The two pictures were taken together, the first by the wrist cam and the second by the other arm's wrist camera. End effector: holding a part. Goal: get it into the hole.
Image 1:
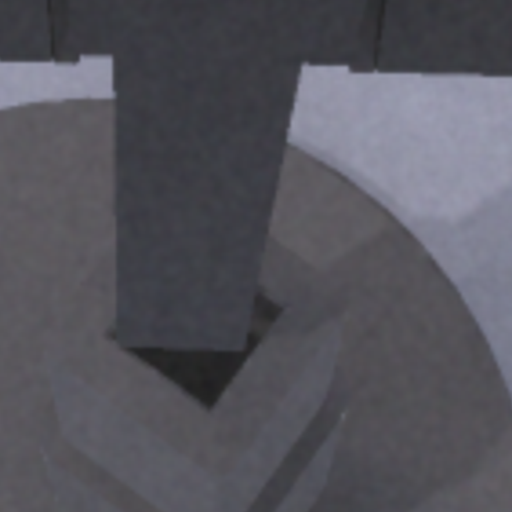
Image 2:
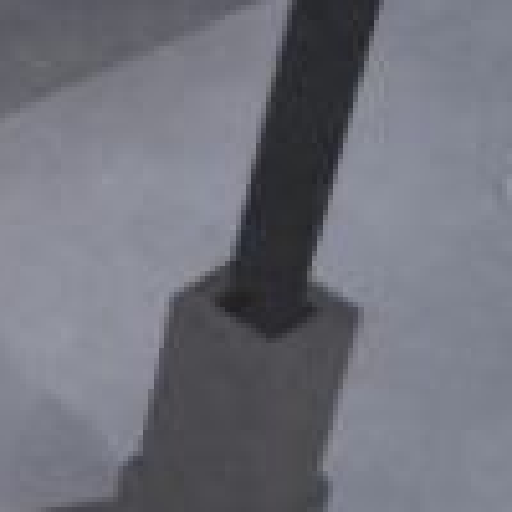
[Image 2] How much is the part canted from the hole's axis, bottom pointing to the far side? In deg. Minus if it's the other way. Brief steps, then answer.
If it were straight, the part would be seen about 54° from end-on
It's seen about 55° from end-on
Its top leans 55 - 54 = 1° to the far side, so its bottom points to the near side
Final answer: -1

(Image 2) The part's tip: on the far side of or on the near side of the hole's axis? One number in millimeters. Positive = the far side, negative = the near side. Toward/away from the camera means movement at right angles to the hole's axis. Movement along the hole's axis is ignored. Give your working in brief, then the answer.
Image 2: bottom at (267, 272), hole at (266, 305)
Image 1: bottom at (182, 288), hole at (197, 321)
Let g be the gap along the axis, d the offset away from image 2's camera, and s the offset to the right in image 2
s ≈ -0.7 mm
In image 2 it looks 3.8 mm out along the axis: 0.8 g + 0.6 d = 3.8
In image 1 it looks -1.1 mm across the axis (right is positive): 1.0 d - 0.06 s = -1.1
Solving: g = 5.6 mm, d = -1.1 mm
Final answer: -1.1

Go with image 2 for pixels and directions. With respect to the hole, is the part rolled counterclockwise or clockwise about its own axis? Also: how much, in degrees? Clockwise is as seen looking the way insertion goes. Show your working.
Across its bottom, its midline runs from (234, 265) to (301, 278)
Matched to the hole, that would run from (241, 256) to (294, 288)
So it's rolled about 34° counterclockwise
Final answer: 34° counterclockwise

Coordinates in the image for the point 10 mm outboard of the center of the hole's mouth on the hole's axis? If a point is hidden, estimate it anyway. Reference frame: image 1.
(198, 282)

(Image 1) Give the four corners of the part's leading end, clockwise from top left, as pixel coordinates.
(129, 232), (239, 236), (237, 346), (124, 341)

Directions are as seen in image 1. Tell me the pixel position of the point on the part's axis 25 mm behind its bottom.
(192, 179)

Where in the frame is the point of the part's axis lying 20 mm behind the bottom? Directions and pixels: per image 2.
(302, 130)

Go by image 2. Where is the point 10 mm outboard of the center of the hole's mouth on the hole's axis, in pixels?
(281, 238)

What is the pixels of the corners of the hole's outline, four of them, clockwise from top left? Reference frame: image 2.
(211, 301), (260, 271), (320, 309), (272, 340)

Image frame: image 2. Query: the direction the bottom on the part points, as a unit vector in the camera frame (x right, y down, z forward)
[-0.10, 0.74, 0.67]

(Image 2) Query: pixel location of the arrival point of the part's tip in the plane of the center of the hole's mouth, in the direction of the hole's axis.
(259, 309)

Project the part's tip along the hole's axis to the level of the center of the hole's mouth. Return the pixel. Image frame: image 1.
(182, 310)
